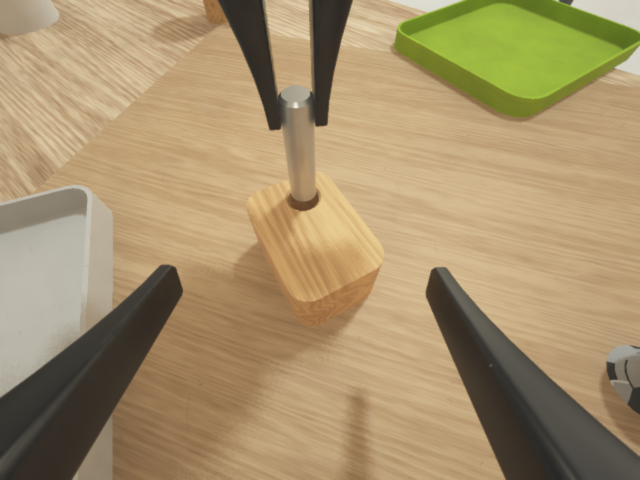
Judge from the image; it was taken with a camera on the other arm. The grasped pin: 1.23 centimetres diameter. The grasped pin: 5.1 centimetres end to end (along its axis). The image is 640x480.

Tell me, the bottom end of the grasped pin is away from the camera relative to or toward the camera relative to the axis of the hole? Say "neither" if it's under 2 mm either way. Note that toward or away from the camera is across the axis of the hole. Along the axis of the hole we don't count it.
neither
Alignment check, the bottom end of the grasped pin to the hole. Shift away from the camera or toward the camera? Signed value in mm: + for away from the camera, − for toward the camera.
-1.4
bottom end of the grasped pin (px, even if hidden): (303, 193)
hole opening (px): (303, 197)
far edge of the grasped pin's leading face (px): (303, 185)
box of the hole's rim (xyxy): [287, 185, 319, 209]
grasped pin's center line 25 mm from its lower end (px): (300, 153)
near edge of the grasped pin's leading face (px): (304, 201)
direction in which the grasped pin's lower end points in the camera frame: [0.01, 0.52, 0.85]
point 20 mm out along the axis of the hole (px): (300, 166)
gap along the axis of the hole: 1.2 mm
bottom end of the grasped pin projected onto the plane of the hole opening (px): (303, 194)
